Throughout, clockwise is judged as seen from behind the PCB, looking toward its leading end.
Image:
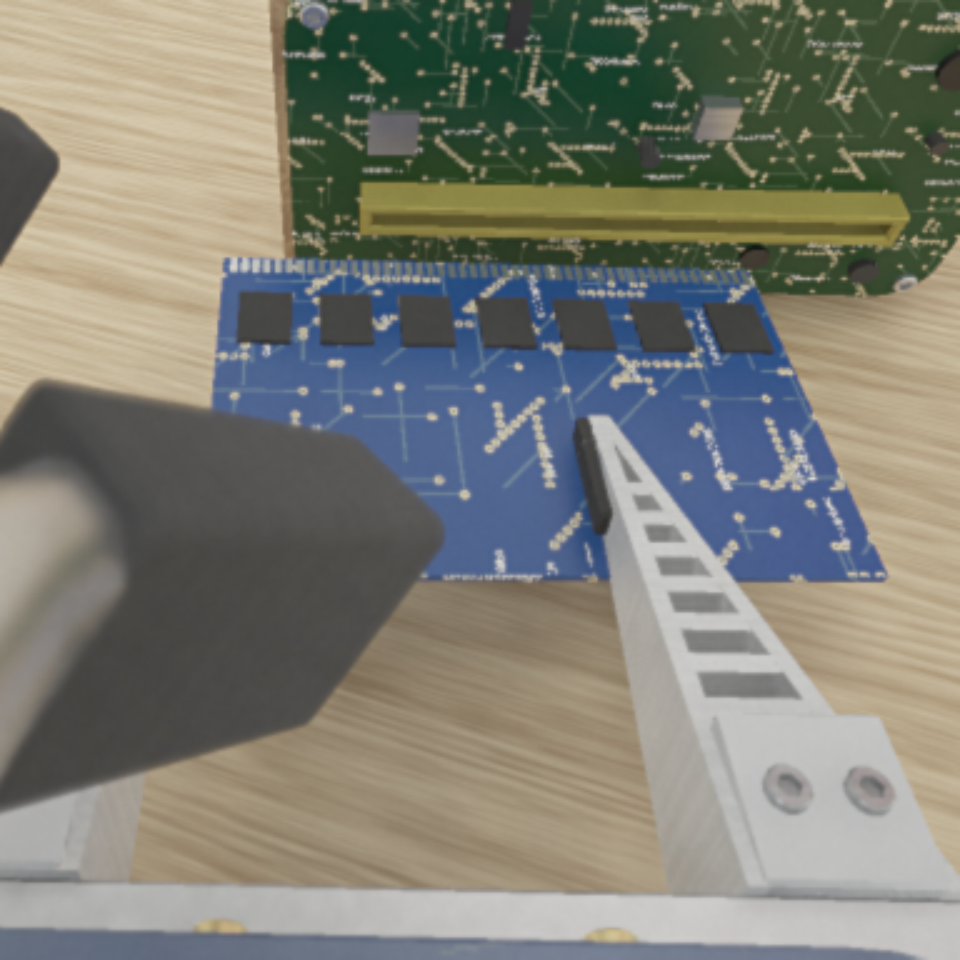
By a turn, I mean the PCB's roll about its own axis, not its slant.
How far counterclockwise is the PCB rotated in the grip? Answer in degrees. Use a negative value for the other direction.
-3
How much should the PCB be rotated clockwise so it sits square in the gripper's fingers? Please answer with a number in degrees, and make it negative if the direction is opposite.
-3
